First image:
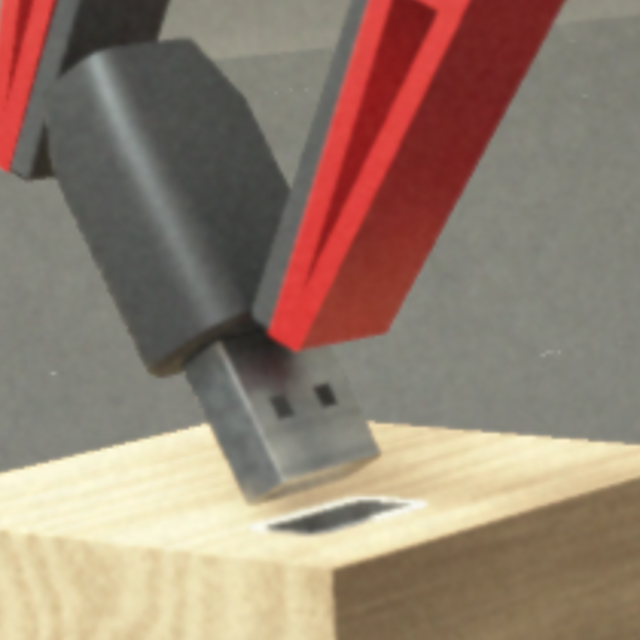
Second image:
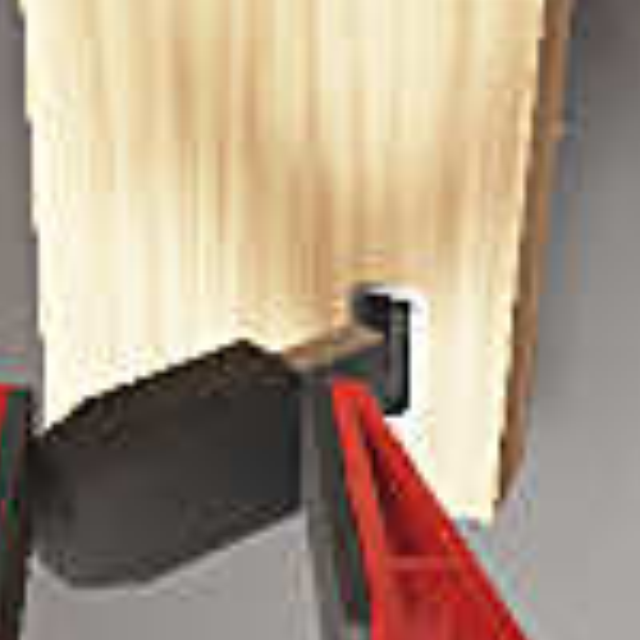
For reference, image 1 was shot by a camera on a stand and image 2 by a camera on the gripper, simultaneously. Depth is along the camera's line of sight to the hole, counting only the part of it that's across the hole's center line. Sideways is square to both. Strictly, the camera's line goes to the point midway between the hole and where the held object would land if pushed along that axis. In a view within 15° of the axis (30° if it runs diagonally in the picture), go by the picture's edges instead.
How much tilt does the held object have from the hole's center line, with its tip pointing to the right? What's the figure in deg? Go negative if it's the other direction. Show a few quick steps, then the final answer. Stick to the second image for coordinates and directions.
Tip at [369, 385]
30 mm back along its center line: [107, 494]
If it were straight, that would be at [253, 550]
The difference has a component of 156.0 px to the left
At about 12.2 px/mm, that's 156.0 / 12.2 = 12.8 mm
Its back end leans asin(12.8 / 30) = 25° that way, so its tip points to the right
Answer: 25
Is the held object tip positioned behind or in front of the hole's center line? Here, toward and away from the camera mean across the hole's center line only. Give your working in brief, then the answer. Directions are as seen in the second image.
The second image: tip at [369, 385], hole at [385, 356]
The first image: tip at [316, 481], hole at [338, 516]
Let g be the gap along the axis, d the offset away from the second image's camera, and s the offset to the right in the second image
s ≈ 0.4 mm
In the second image it looks 3.1 mm out along the axis: 0.51 g + 0.86 d = 3.1
In the first image it looks 2.6 mm out along the axis: 0.98 g - 0.08 d - 0.17 s = 2.6
Solving: g = 2.9 mm, d = 1.9 mm
Answer: Behind
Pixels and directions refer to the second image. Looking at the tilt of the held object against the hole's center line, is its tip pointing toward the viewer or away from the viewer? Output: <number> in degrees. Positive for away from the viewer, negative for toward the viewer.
-16
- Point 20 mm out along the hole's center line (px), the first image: [328, 251]
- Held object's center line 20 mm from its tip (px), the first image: [202, 245]
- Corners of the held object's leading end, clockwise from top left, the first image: [246, 509], [286, 484], [385, 455], [345, 479]
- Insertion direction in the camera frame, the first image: [0.04, 0.99, 0.14]
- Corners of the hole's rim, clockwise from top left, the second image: [361, 291], [415, 299], [407, 419], [356, 410]
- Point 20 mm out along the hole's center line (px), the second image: [314, 456]
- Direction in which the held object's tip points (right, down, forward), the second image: [0.81, -0.33, 0.49]
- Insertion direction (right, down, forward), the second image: [0.42, -0.47, 0.78]
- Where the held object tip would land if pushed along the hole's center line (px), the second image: [378, 372]
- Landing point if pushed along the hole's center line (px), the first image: [318, 519]
